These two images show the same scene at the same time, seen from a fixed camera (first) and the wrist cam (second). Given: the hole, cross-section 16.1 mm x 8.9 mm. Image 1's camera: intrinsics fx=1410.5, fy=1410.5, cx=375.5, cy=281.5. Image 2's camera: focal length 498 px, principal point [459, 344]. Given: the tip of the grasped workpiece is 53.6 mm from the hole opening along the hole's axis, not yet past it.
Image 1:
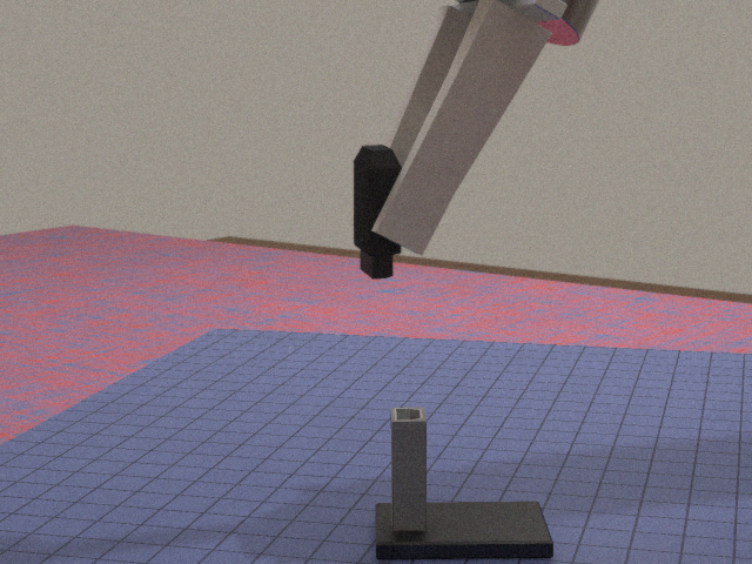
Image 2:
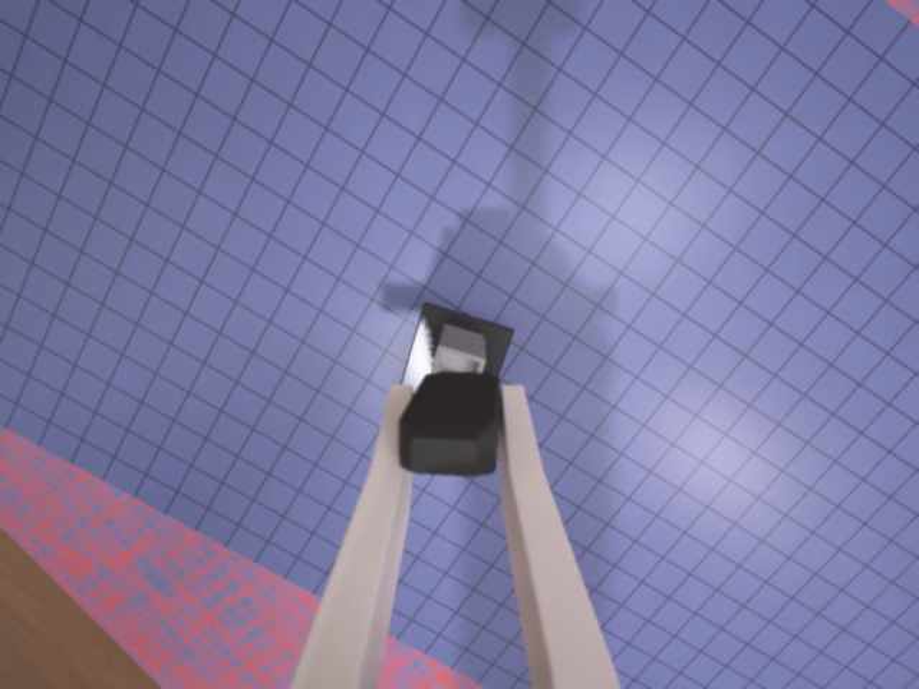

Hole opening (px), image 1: [408, 414]
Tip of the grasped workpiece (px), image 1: [377, 273]
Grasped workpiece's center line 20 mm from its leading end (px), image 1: [377, 220]
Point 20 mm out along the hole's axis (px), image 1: [408, 362]
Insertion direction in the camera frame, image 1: [0.01, 0.98, 0.17]
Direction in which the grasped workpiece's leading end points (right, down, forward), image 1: [0.00, 0.97, 0.24]
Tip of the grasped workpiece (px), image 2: [464, 385]
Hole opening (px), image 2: [457, 367]
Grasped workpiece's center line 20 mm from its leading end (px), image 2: [457, 409]
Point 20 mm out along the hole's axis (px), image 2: [455, 382]
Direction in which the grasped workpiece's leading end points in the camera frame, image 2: [0.10, -0.23, 0.97]
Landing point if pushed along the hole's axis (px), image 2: [467, 342]
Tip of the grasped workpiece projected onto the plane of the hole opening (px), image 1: [378, 414]

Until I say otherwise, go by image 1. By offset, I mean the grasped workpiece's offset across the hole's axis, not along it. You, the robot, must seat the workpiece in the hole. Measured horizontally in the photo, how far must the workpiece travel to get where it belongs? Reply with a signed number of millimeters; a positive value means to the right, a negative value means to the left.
+11.1 mm

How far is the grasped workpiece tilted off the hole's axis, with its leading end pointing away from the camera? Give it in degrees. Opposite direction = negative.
4

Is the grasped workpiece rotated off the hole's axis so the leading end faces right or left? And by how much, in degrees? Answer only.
0 degrees

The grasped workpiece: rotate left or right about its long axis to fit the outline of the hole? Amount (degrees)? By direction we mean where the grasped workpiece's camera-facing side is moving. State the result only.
17 degrees left

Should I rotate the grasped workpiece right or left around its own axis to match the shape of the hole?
Left

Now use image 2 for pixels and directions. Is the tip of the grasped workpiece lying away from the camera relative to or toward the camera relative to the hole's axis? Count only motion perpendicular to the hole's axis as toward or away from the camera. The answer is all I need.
Toward

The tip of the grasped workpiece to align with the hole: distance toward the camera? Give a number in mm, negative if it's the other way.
-10.7
